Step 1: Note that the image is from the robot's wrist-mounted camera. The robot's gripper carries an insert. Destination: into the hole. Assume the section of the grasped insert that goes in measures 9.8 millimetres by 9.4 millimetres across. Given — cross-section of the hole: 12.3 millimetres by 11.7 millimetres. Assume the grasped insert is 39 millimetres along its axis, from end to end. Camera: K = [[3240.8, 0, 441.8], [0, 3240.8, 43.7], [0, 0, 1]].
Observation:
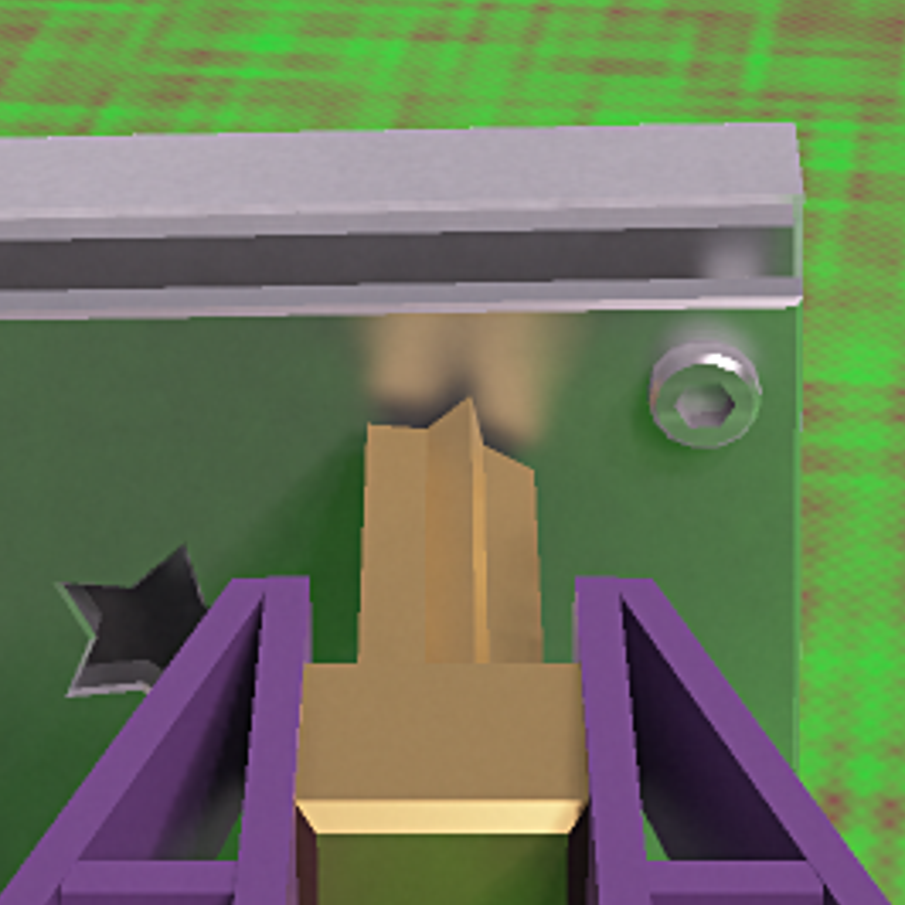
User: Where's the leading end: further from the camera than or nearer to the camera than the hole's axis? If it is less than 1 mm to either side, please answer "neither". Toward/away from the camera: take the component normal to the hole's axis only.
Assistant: nearer
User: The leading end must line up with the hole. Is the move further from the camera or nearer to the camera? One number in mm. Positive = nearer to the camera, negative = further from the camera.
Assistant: -15.3
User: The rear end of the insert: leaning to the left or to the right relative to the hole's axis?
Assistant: right
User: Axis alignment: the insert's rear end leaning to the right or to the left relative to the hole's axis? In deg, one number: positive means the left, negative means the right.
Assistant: -2
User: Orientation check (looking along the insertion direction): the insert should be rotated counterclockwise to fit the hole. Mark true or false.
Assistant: True
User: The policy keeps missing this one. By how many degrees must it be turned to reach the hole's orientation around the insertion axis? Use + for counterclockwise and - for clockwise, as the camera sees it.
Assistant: 2°
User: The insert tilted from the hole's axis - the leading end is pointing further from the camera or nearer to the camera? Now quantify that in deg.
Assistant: further, 2 deg
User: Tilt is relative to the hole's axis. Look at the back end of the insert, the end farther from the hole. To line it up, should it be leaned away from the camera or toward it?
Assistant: Away
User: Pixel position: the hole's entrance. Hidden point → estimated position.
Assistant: (156, 638)
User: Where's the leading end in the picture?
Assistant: (442, 470)
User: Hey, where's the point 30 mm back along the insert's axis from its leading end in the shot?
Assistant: (442, 807)
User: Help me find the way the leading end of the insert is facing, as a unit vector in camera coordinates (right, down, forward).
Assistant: [0.00, -0.42, 0.91]
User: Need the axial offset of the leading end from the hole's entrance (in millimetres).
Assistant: 1.5 mm
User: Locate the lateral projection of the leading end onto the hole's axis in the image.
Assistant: (153, 654)
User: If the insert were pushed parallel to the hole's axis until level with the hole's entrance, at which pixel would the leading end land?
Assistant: (443, 455)
